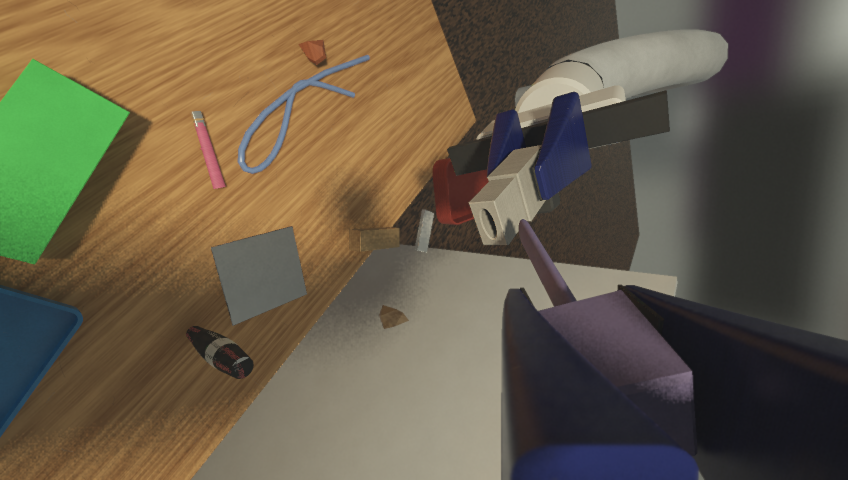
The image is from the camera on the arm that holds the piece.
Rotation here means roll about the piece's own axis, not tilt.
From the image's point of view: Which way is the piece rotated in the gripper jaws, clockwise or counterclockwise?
Counterclockwise
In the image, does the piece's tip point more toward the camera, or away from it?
Away
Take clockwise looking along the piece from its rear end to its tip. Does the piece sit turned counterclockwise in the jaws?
Yes
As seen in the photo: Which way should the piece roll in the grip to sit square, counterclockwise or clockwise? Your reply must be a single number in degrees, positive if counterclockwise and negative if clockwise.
-16
